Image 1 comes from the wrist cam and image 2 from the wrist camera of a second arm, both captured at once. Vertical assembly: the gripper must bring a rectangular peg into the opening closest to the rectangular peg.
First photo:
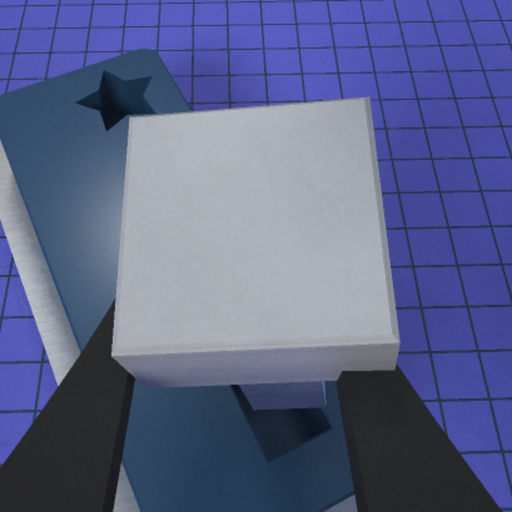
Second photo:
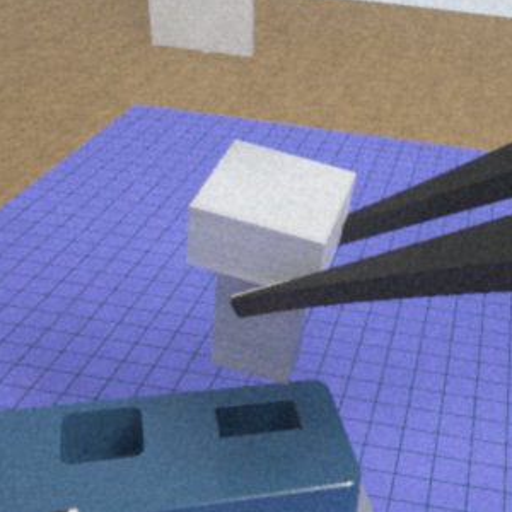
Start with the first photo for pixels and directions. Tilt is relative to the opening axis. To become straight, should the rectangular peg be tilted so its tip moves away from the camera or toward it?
It should be tilted so its tip moves toward the camera.
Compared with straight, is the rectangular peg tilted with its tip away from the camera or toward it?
It's tilted with its tip away from the camera.
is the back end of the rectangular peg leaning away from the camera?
no
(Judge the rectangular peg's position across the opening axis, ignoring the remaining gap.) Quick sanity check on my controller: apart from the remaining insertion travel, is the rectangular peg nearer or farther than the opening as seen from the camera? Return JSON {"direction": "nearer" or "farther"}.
{"direction": "farther"}
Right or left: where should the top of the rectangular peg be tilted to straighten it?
right
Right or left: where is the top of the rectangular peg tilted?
left
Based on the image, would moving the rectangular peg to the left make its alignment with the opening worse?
No
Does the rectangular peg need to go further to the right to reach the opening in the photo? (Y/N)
N
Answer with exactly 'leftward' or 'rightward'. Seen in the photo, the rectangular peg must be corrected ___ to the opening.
leftward
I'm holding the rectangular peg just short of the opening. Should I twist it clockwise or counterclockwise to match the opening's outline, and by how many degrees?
Counterclockwise, 26 degrees.
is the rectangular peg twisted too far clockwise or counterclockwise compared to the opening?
clockwise
